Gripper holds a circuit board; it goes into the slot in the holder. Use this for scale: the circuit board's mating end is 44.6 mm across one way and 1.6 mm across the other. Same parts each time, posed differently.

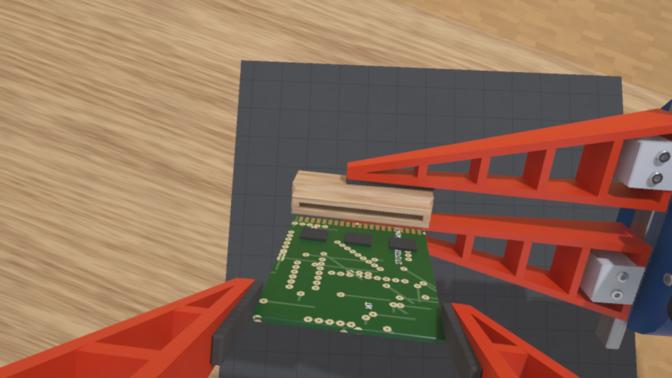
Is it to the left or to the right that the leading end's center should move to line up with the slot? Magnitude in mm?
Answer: 0.0 mm
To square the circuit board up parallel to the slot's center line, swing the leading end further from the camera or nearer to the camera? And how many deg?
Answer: 0 degrees
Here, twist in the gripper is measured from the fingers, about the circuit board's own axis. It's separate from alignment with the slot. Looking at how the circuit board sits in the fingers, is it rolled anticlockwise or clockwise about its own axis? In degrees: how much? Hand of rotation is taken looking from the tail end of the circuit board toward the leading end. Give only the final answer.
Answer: 0 degrees
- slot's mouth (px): (360, 212)
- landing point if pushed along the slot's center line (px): (360, 212)

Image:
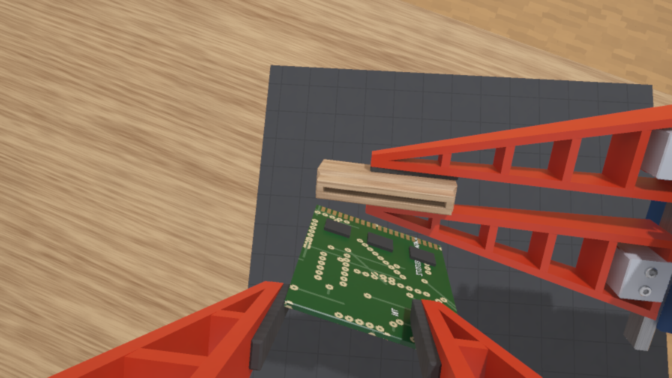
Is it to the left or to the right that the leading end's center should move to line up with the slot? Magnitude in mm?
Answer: 0.3 mm right
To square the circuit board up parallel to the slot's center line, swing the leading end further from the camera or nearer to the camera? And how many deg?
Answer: 2 degrees further
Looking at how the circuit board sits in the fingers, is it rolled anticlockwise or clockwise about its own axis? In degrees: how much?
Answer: 13 degrees clockwise
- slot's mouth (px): (383, 197)
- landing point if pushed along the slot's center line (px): (380, 210)

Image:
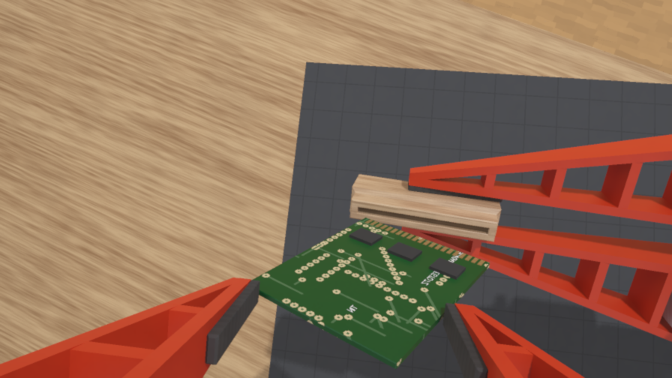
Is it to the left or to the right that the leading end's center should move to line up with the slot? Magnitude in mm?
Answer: 1.4 mm left
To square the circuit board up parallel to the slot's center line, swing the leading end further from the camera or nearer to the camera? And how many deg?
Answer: 1 degree nearer
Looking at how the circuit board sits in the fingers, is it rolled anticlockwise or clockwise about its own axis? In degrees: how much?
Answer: 0 degrees
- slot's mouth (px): (421, 220)
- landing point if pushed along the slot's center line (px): (424, 225)

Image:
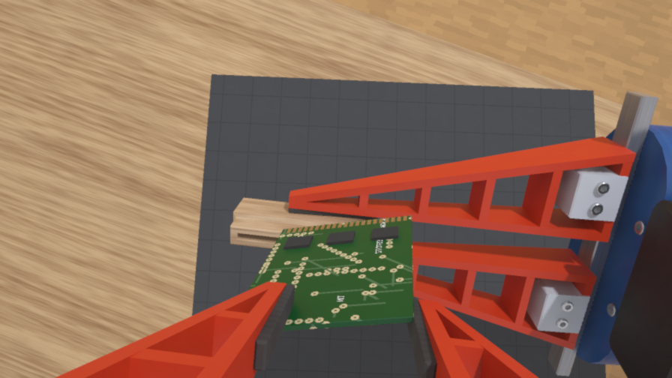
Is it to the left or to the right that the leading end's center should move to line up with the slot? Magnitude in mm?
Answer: 14.3 mm left
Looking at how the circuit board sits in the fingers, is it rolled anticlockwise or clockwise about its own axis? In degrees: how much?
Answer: 15 degrees anticlockwise
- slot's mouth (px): (298, 243)
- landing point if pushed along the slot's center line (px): (346, 219)

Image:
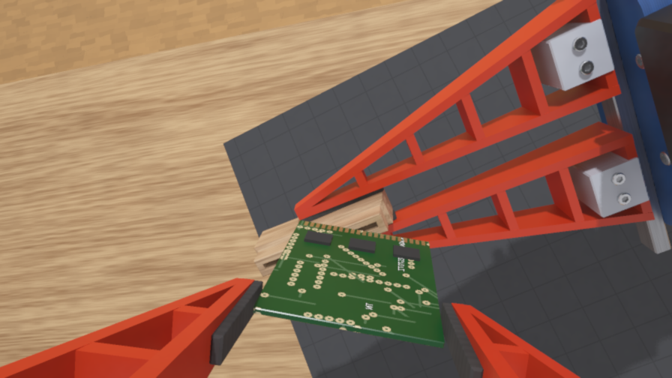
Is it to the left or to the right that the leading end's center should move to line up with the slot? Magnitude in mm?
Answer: 14.5 mm left
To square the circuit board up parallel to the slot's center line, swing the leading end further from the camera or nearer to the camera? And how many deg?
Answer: 3 degrees nearer
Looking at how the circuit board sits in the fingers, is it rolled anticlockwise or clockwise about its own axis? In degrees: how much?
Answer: 3 degrees clockwise
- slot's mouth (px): (318, 246)
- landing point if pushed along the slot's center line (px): (363, 228)

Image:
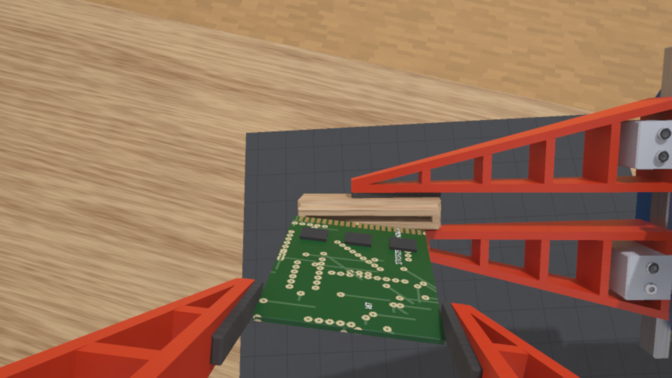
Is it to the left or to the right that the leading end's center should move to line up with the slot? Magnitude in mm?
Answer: 2.8 mm right
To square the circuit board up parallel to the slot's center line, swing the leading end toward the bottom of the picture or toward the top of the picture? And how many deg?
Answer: 12 degrees down
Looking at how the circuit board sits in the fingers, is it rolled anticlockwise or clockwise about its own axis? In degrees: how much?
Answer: 0 degrees
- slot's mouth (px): (367, 219)
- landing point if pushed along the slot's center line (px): (359, 219)

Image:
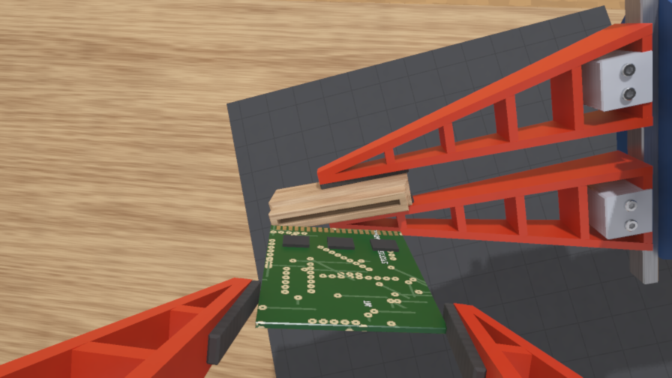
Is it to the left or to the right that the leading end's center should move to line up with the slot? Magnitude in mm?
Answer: 0.9 mm left
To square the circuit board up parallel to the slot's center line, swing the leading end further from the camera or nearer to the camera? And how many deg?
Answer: 3 degrees nearer
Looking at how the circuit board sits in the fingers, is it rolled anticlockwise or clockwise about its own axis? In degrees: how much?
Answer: 0 degrees
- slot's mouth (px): (337, 212)
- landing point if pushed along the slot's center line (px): (338, 219)

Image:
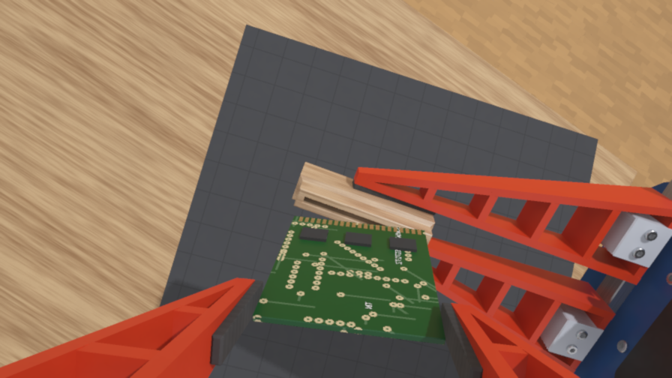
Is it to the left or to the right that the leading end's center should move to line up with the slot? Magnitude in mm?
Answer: 1.5 mm right
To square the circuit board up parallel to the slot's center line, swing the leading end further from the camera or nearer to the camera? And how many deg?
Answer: 1 degree nearer
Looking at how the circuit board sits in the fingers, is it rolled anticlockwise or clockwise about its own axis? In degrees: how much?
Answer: 0 degrees
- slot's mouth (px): (363, 220)
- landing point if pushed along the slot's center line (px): (359, 215)
